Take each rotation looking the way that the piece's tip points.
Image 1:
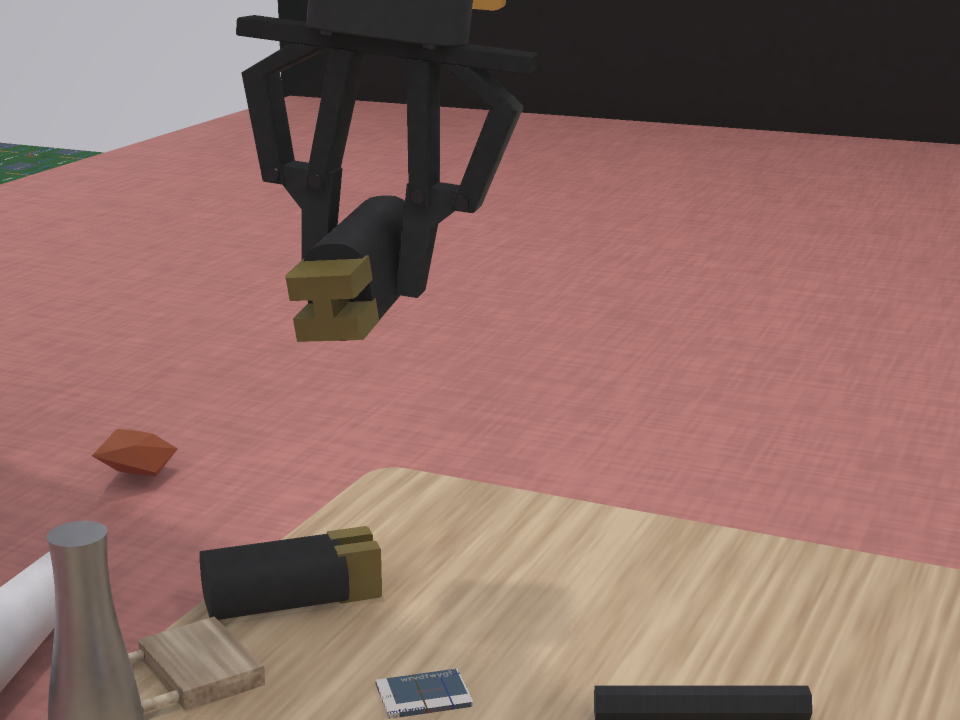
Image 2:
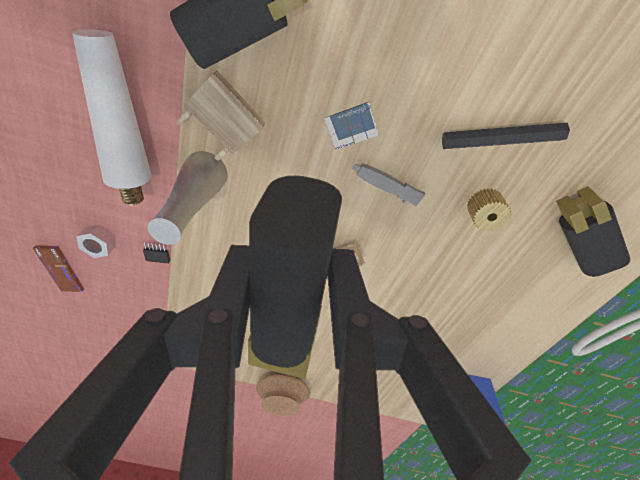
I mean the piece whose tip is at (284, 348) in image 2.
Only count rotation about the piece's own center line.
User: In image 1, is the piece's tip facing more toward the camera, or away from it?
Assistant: toward
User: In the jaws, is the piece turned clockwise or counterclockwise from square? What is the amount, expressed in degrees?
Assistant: clockwise, 13 degrees
